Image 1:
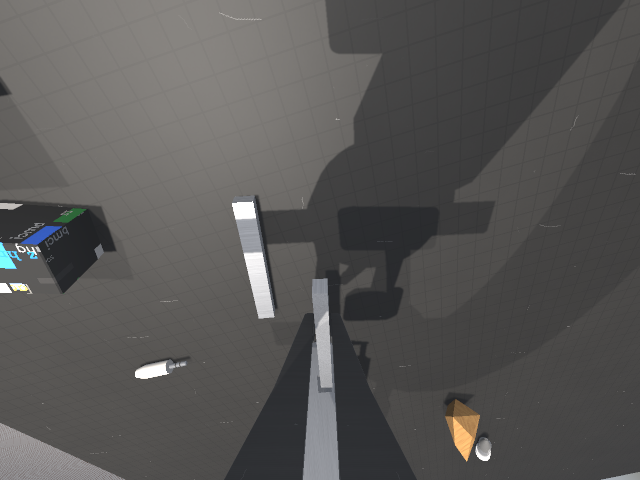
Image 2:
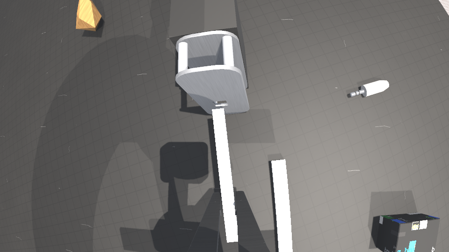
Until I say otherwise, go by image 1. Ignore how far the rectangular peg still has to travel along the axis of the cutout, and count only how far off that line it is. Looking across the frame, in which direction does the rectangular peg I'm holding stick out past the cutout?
To the right.
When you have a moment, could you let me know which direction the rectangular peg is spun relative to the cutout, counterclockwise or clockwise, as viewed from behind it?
Clockwise
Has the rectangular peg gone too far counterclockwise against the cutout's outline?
No
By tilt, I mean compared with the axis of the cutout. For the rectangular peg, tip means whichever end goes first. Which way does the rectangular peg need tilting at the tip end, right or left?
Left
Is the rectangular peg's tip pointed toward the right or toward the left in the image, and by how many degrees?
Toward the right, 3°
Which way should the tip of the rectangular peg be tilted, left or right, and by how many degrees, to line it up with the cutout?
Left, 3 degrees
